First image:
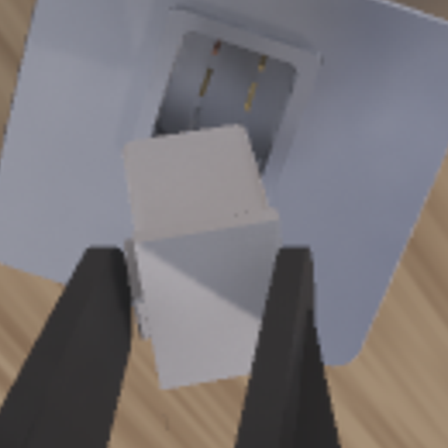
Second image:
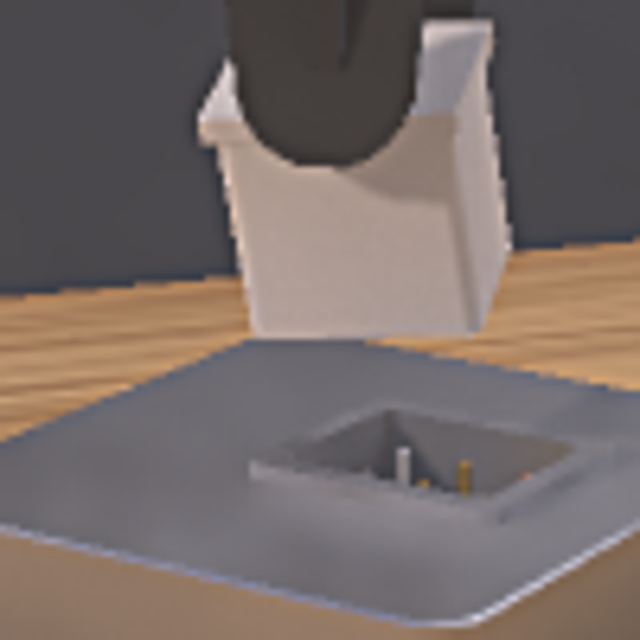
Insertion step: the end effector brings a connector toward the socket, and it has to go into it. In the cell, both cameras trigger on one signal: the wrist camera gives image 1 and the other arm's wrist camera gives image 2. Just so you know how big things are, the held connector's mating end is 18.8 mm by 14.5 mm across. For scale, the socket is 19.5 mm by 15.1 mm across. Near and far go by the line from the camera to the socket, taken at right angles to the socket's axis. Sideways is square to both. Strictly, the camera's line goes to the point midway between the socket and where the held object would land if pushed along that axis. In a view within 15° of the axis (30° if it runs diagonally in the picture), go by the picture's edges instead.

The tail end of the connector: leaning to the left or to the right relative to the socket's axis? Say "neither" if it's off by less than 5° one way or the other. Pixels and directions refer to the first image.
Right

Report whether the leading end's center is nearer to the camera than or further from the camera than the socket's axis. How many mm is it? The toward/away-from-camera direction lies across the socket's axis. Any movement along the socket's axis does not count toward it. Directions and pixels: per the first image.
Further, 4.9 mm

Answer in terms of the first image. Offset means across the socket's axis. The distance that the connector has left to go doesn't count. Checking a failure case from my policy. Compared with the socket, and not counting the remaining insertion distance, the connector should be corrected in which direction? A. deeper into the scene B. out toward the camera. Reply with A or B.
B

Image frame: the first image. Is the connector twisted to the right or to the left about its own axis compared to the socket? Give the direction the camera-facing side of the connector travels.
Left

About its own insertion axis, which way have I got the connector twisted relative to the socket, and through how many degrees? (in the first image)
Counterclockwise, through 21.1 degrees.
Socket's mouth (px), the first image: (220, 114)
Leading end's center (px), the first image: (191, 198)
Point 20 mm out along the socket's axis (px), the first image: (194, 198)
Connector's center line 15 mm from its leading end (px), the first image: (210, 277)
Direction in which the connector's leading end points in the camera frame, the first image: [-0.33, -0.53, 0.78]
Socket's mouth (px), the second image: (433, 452)
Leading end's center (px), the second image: (384, 291)
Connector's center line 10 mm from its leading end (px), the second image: (366, 184)
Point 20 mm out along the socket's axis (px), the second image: (433, 212)
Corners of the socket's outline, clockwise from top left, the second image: (280, 458), (386, 408), (585, 446), (484, 500)
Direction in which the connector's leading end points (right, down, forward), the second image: [0.10, 0.90, 0.43]
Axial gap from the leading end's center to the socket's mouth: 12.7 mm
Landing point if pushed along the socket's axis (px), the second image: (384, 441)
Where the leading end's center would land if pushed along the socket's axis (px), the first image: (208, 145)

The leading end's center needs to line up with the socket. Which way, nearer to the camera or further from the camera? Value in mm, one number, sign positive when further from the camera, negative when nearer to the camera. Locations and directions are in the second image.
-2.9

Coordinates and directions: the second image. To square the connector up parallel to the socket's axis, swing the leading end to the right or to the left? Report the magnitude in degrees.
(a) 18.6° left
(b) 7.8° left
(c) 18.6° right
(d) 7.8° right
b

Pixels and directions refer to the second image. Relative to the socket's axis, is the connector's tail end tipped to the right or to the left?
Left
